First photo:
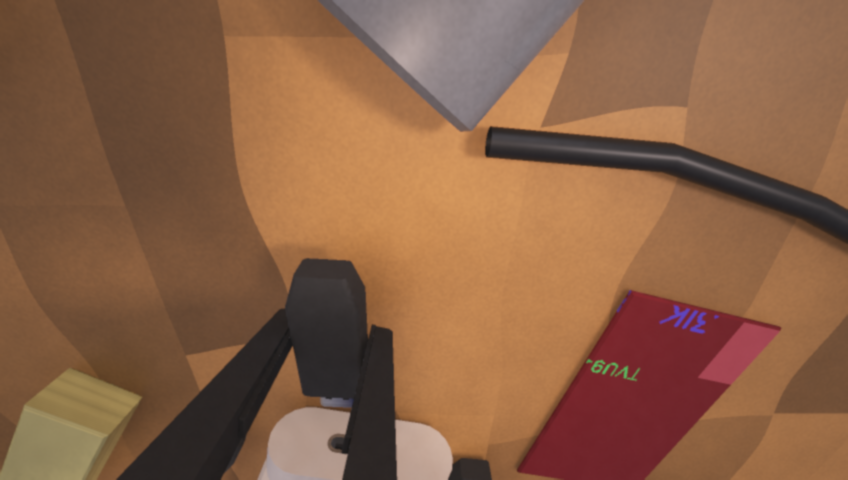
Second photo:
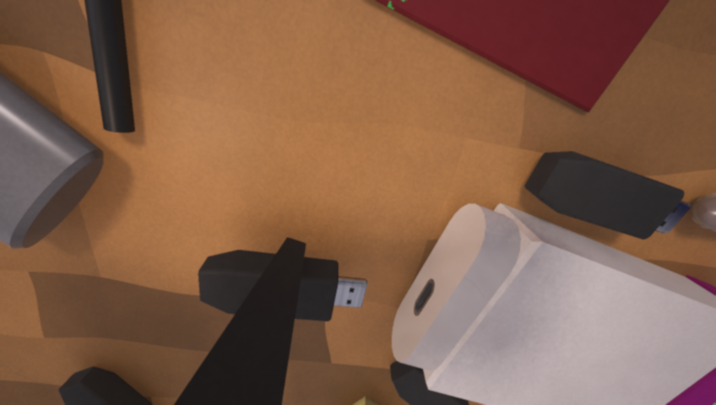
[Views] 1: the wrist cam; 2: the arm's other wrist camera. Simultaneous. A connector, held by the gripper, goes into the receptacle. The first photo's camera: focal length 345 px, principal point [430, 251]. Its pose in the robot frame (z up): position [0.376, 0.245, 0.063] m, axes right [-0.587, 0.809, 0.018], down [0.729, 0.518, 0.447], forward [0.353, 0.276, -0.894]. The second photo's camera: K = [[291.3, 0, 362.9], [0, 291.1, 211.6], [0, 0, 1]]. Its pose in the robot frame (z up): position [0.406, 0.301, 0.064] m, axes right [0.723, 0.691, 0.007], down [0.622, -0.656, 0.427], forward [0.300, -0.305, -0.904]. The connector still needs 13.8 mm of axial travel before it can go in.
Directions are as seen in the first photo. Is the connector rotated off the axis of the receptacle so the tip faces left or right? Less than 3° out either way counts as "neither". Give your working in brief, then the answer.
Tip at [339, 402]
30 mm back along its center line: [326, 295]
If it were straight, that would be at [361, 291]
The difference has a component of 32.4 px left
At about 5.67 px/mm, that's 32.4 / 5.67 = 5.7 mm
Its tail end leans asin(5.7 / 30) = 11° that way, so its tip points right
So: Right
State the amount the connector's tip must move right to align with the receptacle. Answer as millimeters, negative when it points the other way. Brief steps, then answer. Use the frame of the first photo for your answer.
Tip at [339, 402], receptacle at [349, 444]
Gap along the axis ≈ 13.8 mm
Pushed straight in, it lands at [332, 442]
Its miss has a component of 18.0 px left
Scale that way ≈ 4.24 px/mm
Offset = 18.0 / 4.24 = 4.2 mm
So: 4.2
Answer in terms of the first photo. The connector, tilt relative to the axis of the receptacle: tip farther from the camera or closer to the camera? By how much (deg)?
4° farther
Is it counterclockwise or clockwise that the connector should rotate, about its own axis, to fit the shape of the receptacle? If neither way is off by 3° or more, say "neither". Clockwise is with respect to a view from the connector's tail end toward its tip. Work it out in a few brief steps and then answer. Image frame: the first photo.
Across its tip, its midline runs from [321, 401] to [358, 403]
Matched to the receptacle, that would run from [321, 402] to [358, 403]
So it's rolled about 1° clockwise
So: neither
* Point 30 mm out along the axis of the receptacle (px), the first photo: [371, 351]
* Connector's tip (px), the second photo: [363, 293]
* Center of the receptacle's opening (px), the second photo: [423, 297]
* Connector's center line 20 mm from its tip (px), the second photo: [277, 285]
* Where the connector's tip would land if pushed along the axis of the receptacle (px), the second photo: [415, 309]
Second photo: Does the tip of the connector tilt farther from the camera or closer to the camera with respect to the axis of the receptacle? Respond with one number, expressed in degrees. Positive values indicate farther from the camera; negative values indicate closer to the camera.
-3
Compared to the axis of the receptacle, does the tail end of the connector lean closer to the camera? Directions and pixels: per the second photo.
No
